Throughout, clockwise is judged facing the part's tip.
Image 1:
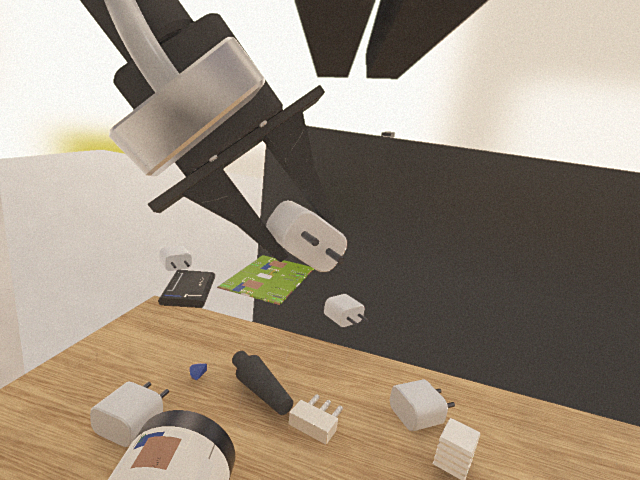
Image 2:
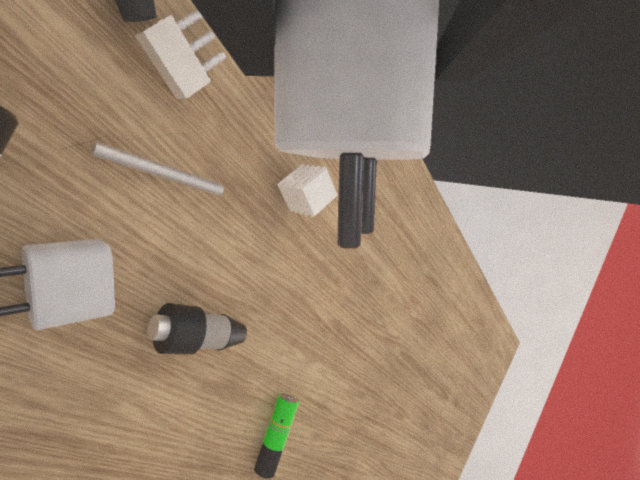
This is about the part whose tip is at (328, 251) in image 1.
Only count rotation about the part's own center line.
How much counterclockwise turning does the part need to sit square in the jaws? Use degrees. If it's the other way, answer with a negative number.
-19
